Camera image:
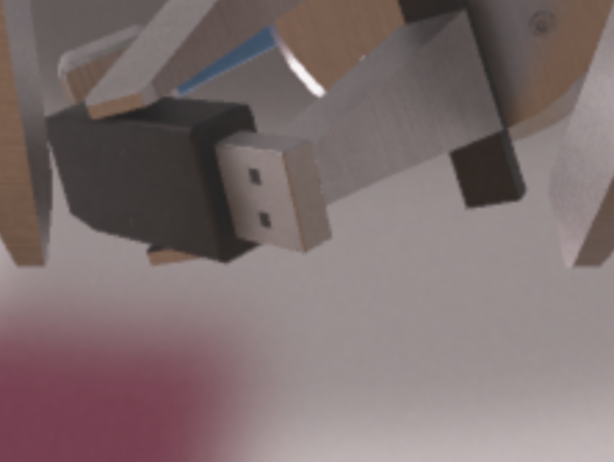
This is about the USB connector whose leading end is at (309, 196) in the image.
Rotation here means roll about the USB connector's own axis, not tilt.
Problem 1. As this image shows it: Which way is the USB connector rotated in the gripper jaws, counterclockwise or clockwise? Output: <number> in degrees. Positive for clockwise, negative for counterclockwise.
+3
